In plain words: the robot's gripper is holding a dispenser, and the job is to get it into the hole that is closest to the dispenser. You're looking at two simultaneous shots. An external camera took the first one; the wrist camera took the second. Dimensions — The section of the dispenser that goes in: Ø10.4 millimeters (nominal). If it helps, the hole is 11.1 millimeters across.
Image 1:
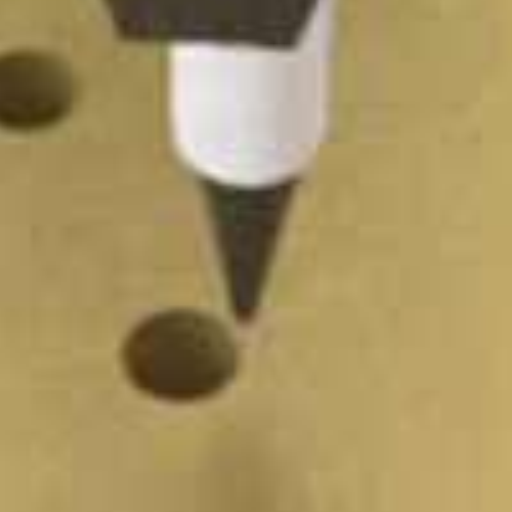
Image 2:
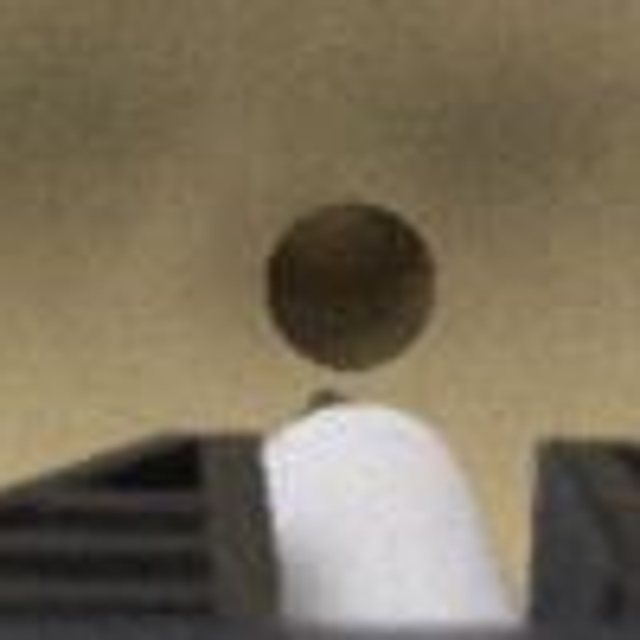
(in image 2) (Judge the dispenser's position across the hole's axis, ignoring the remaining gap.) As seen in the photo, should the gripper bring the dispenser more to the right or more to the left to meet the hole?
It should bring it more to the right.
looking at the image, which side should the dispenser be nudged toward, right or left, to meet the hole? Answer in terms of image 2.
right
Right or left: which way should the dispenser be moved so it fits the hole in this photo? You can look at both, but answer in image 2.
right
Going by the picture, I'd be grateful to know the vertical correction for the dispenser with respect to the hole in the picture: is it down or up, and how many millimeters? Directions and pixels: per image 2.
Up, 5.8 mm
